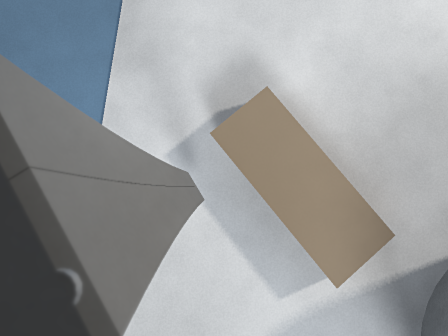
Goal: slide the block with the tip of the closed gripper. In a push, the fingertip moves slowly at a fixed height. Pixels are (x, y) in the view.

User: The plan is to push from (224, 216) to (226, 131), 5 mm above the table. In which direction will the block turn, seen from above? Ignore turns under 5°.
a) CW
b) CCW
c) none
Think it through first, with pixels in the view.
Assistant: In the view, it goes mostly up.
The center of mass is at (300, 182).
The push's line passes left of the center of mass.
Pushing up, left of the center of mass, turns it clockwise.
Answer: a
